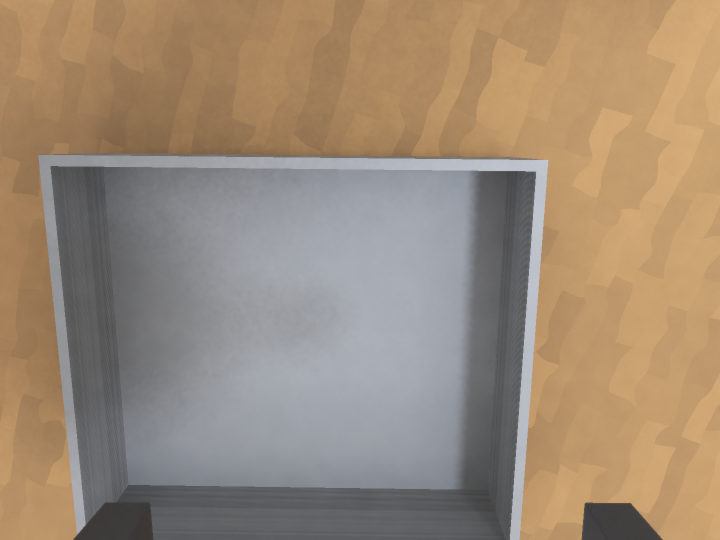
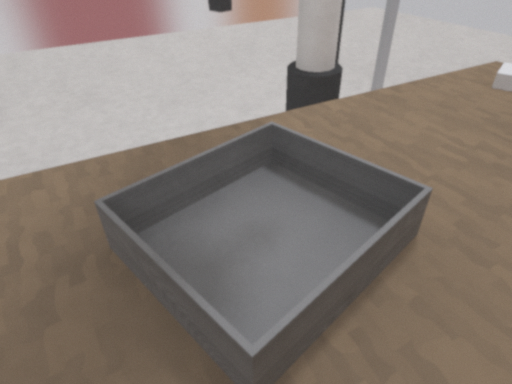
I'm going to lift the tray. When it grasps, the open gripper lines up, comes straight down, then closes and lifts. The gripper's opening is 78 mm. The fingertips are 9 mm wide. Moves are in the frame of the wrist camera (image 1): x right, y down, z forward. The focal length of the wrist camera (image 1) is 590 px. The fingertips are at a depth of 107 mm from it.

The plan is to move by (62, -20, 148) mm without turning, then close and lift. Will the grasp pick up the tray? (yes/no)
yes

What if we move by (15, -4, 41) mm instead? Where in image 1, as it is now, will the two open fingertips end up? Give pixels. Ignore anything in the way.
(269, 439) and (580, 439)

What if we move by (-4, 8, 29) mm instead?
(180, 504) and (518, 504)

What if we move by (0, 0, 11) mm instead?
(171, 501) and (561, 501)
